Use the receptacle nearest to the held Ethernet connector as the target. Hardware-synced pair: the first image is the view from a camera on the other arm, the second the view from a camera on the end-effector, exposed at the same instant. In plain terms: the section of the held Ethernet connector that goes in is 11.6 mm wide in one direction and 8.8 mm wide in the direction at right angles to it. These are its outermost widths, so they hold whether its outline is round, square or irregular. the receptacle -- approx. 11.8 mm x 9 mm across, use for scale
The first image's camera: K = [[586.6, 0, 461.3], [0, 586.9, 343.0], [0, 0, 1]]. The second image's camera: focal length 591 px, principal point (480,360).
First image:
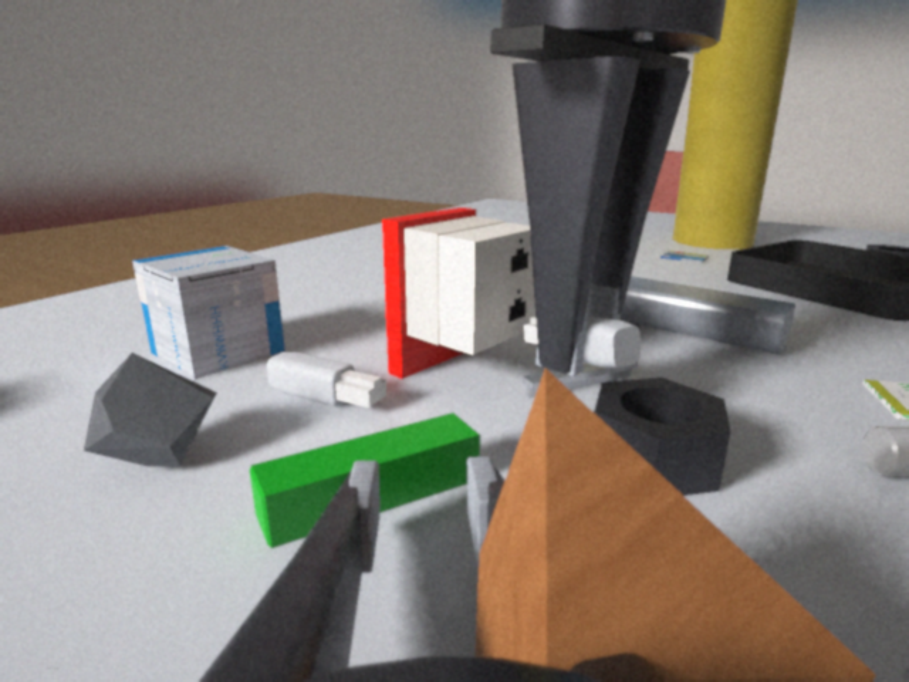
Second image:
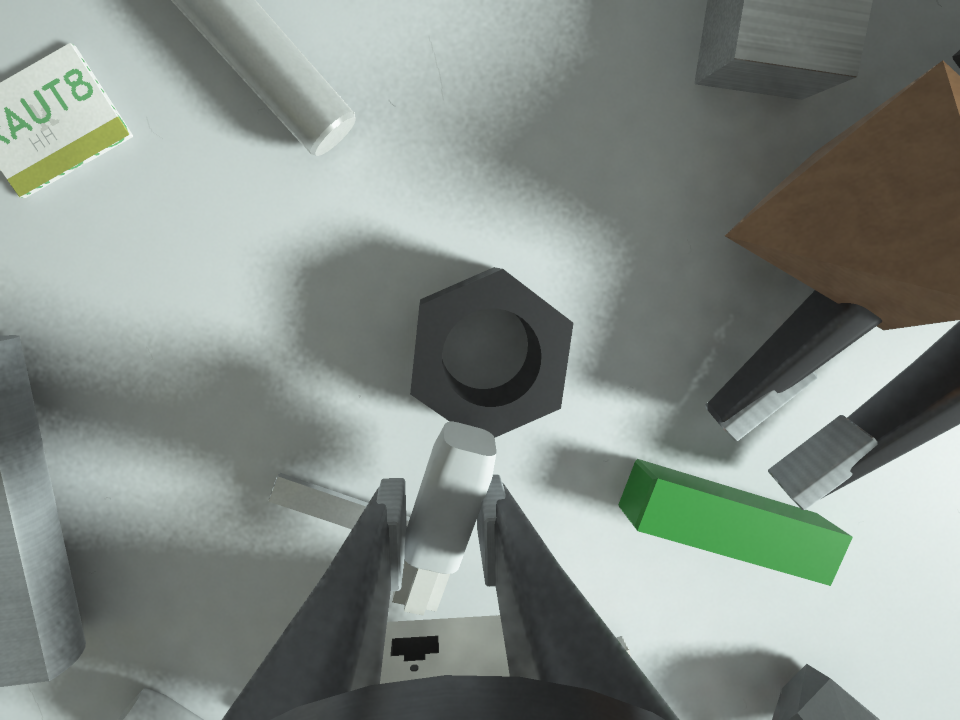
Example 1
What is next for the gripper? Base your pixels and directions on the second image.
Tilt the held Ethernet connector's rear end 16.6 degrees left and 11.9 degrees away from the camera, pivoting on its tip. Move the held Ethernet connector 5.9 mm towards the camera. Then push it straight in.
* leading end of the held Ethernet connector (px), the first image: (535,330)
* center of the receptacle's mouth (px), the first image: (517,311)
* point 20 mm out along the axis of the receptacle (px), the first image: (559,322)
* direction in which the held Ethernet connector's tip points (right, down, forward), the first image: [-0.51, -0.13, 0.85]
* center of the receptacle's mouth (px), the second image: (415,645)
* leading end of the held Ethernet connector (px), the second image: (414,598)
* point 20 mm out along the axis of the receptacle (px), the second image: (412,571)
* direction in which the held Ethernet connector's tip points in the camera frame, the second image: [-0.30, 0.90, 0.32]
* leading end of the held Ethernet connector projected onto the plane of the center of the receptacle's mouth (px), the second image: (415,631)
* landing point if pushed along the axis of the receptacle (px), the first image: (516,325)
